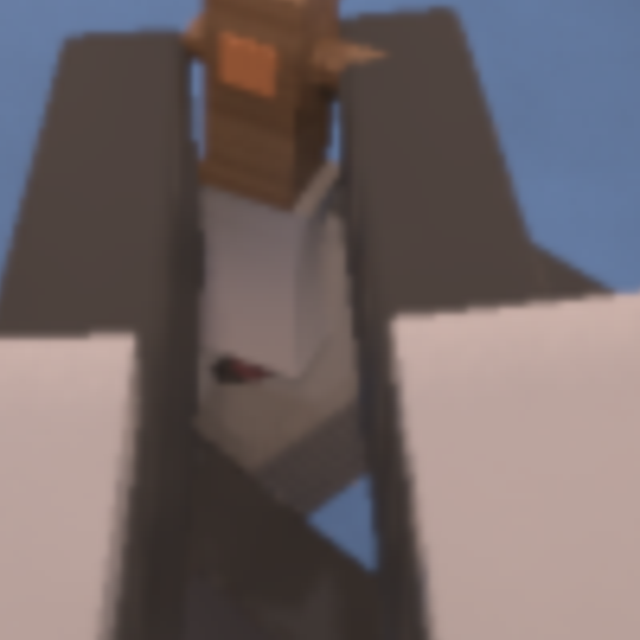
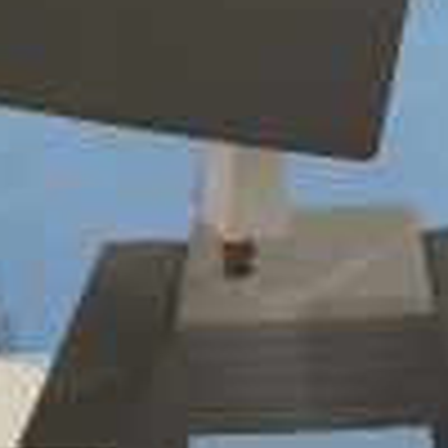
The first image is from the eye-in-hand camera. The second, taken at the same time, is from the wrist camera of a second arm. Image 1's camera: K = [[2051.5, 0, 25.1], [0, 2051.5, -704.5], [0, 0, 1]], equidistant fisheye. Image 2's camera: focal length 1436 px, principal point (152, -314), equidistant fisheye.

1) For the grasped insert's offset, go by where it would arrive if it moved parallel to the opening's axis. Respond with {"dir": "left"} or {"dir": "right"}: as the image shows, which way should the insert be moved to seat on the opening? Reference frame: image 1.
{"dir": "left"}
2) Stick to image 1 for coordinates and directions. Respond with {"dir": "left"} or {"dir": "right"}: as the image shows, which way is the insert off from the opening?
{"dir": "right"}
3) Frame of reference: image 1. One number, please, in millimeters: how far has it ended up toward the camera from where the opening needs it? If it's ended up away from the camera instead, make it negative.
+2.6 mm
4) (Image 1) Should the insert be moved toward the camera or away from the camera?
away from the camera
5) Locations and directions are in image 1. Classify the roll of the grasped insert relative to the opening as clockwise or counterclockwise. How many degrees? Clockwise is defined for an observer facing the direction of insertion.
Can't tell exactly from this view: somewhere between 12.0° clockwise and 32.0° counterclockwise. I'd look again from closer, or from another side.
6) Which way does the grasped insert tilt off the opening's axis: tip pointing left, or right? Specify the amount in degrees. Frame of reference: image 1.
Left, 5.0°
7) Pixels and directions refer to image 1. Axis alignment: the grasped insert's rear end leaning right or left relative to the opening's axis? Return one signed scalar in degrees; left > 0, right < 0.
-5.0
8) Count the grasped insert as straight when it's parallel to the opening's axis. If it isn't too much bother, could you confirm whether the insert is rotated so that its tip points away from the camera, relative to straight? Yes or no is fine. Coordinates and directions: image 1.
No
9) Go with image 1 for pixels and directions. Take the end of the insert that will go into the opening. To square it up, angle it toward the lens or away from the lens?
Away from the lens
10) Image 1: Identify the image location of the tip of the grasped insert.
(255, 368)
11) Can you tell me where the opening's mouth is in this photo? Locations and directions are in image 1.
(232, 369)
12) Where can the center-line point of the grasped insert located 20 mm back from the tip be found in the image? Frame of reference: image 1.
(263, 218)
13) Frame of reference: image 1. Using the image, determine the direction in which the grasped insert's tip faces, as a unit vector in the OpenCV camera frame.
[0.03, 0.95, 0.31]
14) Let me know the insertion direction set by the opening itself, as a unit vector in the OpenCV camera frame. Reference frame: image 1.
[0.12, 0.92, 0.37]
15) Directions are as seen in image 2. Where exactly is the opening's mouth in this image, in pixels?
(236, 270)
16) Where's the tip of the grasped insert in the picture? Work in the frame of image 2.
(236, 259)
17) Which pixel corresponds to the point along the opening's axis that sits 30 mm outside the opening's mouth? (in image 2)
(221, 17)
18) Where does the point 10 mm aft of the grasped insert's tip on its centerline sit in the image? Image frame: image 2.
(241, 175)
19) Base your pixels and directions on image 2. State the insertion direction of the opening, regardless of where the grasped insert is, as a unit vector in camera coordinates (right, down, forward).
[0.07, 1.00, 0.03]
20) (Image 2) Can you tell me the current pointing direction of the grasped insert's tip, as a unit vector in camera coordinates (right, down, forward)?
[-0.04, 1.00, 0.04]
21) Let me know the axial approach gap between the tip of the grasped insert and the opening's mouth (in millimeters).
3.1 mm
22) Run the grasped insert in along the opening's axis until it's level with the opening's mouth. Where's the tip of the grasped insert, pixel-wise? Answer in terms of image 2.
(237, 283)
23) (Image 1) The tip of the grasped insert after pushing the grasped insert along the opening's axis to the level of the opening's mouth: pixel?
(257, 387)
